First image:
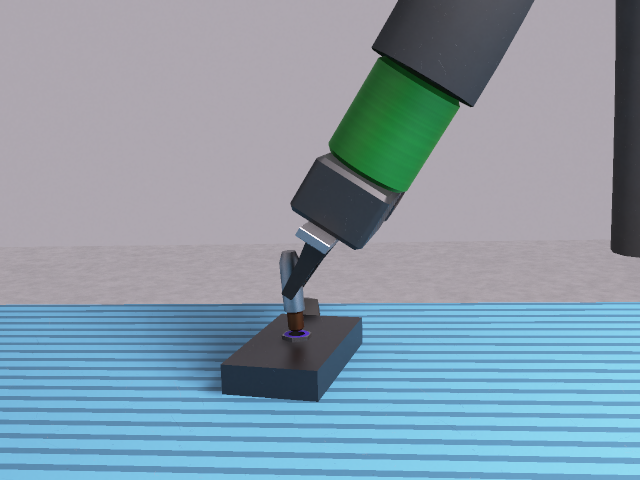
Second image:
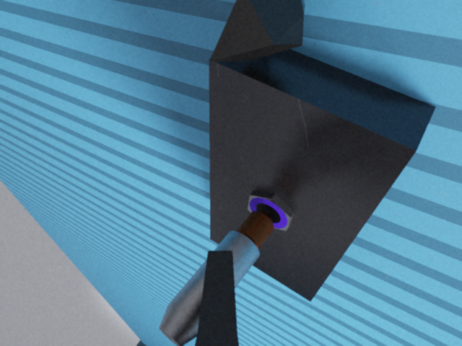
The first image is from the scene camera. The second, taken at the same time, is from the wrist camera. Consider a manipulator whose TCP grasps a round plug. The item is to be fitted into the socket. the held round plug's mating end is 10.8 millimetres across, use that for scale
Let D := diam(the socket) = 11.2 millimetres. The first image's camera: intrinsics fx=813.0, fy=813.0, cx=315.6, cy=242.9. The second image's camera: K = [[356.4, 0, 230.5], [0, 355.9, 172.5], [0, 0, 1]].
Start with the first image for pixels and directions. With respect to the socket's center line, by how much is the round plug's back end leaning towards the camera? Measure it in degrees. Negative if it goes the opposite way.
-0.7
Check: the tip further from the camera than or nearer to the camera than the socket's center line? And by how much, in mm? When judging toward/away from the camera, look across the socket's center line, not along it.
0.0 mm
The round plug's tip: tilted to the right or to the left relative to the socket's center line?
Right
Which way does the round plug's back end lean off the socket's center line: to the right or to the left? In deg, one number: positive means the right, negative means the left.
-3.5
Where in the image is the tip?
(296, 329)
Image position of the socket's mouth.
(296, 333)
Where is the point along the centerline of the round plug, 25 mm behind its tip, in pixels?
(292, 293)
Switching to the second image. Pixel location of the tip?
(264, 218)
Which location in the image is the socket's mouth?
(268, 213)
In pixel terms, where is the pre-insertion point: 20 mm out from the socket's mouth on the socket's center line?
(241, 252)
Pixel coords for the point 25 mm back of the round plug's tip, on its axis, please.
(225, 267)
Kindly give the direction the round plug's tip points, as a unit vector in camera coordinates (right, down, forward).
[0.60, -0.63, 0.50]
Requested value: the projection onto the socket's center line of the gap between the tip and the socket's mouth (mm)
2.7 mm
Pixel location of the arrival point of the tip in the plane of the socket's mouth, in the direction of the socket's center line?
(268, 213)
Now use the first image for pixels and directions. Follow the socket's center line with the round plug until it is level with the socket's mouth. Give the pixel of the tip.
(296, 333)
